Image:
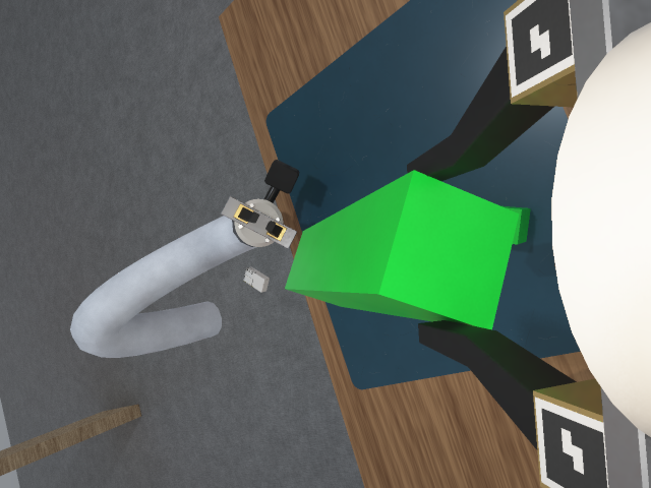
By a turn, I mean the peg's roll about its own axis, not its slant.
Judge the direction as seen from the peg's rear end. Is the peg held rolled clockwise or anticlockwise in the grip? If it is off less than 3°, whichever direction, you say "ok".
Clockwise
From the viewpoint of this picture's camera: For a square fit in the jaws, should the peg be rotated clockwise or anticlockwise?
Anticlockwise
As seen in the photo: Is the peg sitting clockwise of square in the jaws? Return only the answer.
Yes
